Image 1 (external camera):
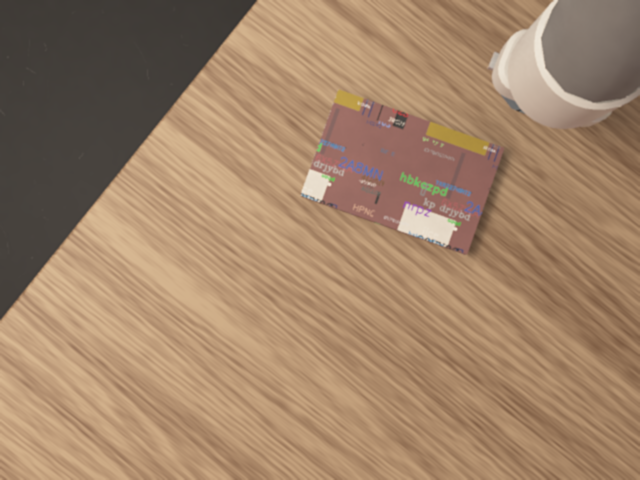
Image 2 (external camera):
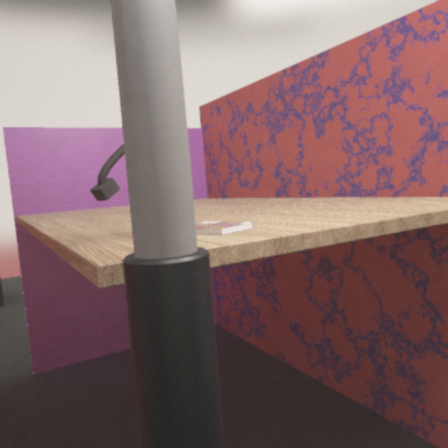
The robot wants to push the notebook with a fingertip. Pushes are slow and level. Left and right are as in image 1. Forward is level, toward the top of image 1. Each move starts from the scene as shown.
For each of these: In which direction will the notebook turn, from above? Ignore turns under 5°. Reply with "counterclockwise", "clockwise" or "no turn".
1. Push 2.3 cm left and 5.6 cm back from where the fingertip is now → clockwise
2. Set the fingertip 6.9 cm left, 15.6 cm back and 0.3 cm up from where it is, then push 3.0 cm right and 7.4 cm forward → counterclockwise
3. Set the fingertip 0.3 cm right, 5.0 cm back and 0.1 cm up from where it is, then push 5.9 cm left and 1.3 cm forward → counterclockwise
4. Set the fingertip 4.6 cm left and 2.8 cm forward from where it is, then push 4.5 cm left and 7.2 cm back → no turn
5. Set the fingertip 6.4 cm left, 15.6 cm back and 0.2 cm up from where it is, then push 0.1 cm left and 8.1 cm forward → counterclockwise
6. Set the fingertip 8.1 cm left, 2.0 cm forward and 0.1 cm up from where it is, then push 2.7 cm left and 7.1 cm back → counterclockwise
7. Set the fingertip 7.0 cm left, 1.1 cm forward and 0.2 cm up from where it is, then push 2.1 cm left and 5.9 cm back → no turn
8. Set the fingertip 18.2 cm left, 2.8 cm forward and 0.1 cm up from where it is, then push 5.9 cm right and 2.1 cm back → clockwise
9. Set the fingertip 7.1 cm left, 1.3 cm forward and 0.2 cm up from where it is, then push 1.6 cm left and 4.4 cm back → no turn
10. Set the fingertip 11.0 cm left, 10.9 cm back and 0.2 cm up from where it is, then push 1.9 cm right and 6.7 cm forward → no turn
